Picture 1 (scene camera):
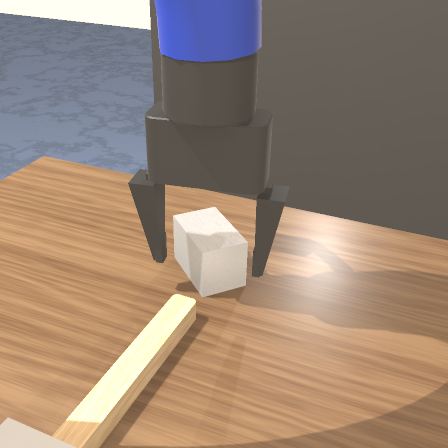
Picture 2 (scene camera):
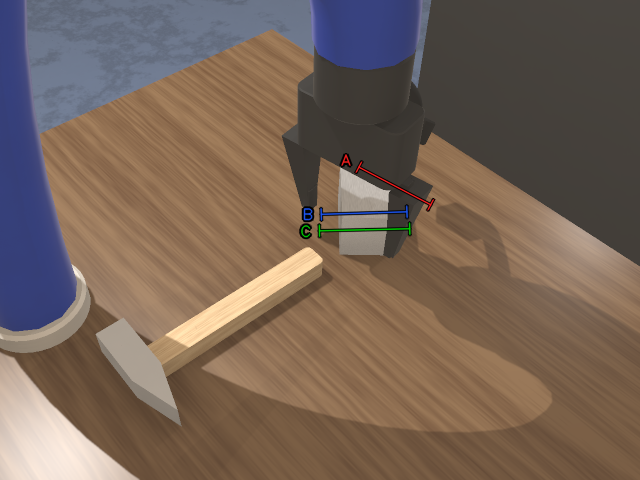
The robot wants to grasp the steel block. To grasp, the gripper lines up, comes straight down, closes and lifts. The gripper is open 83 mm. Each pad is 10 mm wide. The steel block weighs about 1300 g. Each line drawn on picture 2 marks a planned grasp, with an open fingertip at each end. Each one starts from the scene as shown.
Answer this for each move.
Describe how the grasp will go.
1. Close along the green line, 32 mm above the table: It swings in the fingers, since they grip too far from its center of mass.
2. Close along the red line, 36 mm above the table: It slips out as the fingers close.
